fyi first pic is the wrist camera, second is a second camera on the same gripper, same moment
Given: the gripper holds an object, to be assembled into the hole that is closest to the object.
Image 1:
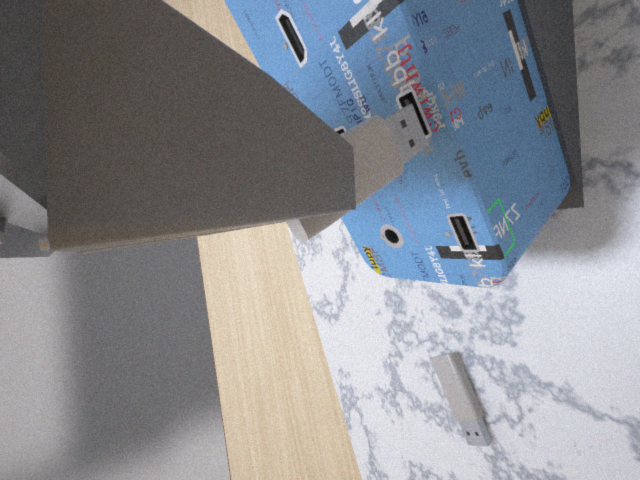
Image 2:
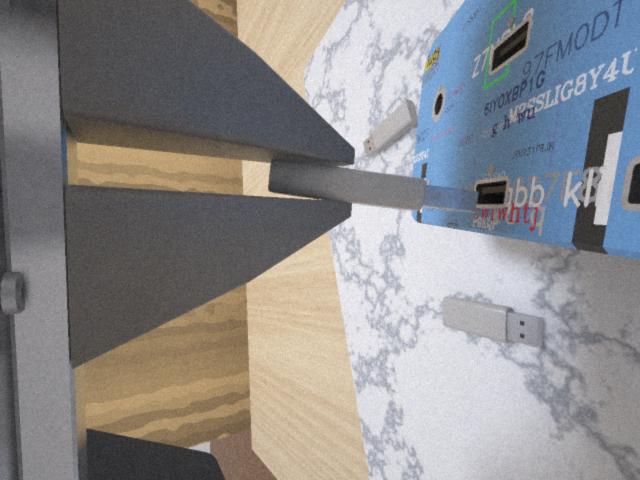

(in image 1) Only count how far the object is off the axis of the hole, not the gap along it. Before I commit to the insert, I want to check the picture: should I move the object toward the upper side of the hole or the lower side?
Move it toward the upper side in the picture.
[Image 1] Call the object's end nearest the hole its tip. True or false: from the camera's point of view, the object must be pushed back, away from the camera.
True
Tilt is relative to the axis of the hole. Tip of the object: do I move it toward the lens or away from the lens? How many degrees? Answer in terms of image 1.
Away from the lens, 3°
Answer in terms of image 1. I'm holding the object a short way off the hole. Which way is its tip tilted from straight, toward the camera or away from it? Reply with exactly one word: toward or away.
toward
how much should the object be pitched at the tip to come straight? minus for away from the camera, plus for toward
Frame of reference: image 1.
-3°
